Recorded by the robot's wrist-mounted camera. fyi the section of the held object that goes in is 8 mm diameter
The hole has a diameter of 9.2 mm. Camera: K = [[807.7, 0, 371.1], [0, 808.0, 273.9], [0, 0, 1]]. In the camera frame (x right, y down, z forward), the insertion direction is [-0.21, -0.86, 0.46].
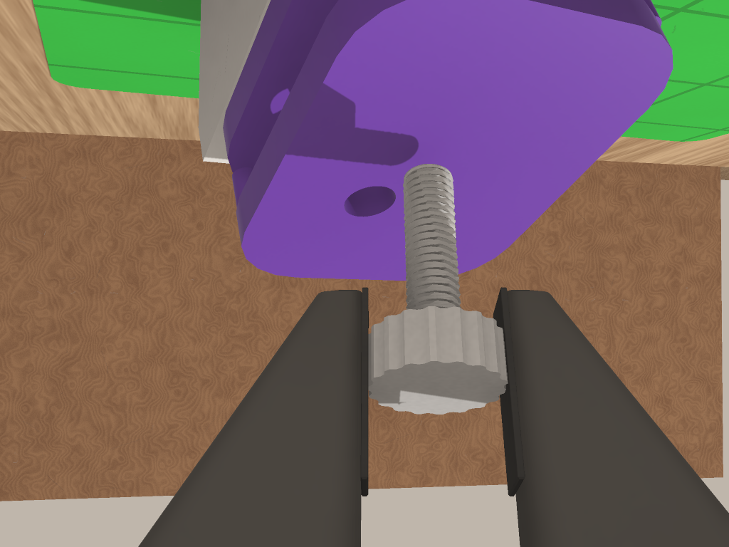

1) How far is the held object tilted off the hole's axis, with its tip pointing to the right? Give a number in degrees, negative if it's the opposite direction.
11

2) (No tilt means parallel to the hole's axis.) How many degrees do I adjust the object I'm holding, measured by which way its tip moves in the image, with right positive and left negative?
-11°

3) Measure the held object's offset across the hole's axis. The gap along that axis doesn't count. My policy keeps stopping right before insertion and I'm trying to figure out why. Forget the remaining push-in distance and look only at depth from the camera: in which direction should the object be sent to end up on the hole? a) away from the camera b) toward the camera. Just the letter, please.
a

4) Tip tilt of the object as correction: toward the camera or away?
As correction, the tip should be tilted 4° toward the camera.

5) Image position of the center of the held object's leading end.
[427, 177]

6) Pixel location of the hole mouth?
[370, 201]

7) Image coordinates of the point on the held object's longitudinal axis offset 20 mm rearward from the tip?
[432, 288]

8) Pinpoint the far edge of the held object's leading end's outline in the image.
[430, 191]

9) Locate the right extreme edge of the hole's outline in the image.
[395, 194]

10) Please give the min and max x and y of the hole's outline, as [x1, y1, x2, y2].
[344, 186, 395, 216]

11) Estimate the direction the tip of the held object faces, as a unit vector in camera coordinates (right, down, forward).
[0.00, -0.86, 0.50]

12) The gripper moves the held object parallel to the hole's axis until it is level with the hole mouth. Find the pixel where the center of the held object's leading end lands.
[420, 154]
